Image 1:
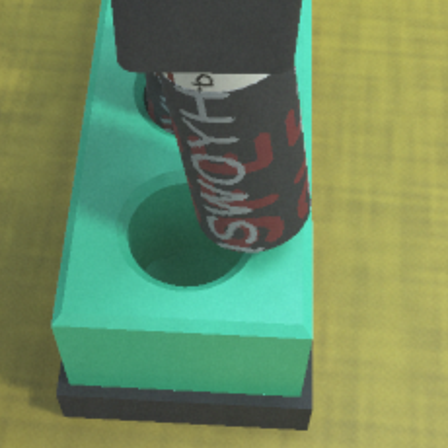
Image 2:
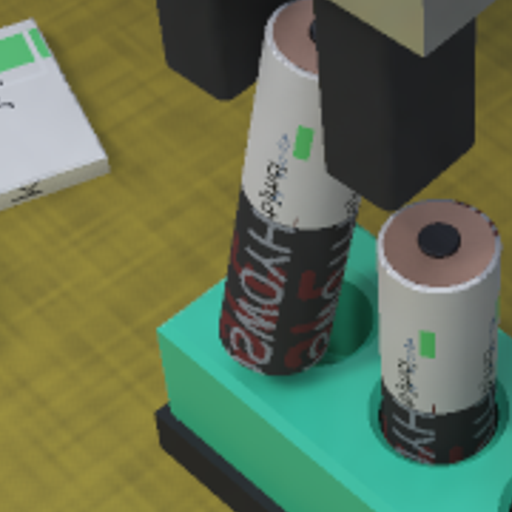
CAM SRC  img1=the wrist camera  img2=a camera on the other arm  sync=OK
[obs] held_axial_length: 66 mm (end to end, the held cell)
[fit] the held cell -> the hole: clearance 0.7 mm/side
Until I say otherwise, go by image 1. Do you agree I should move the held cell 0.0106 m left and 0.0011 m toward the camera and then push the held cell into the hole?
Not yet. Tilt the held cell's back end 9 degrees right and 6 degrees toward the camera, pivoting on its leading end. Then make that move, and push it straight in.
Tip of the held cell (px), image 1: (253,206)
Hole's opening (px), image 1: (187,228)
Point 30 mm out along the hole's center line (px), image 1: (183,115)
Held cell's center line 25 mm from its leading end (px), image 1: (232,96)
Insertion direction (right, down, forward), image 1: [0.01, 0.54, 0.84]
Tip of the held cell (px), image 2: (273,333)
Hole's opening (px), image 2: (315,312)
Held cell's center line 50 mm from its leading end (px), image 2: (316,113)
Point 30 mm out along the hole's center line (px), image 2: (306,193)
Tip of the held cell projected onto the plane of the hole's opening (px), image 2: (275,352)
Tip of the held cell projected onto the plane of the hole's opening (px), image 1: (252,223)
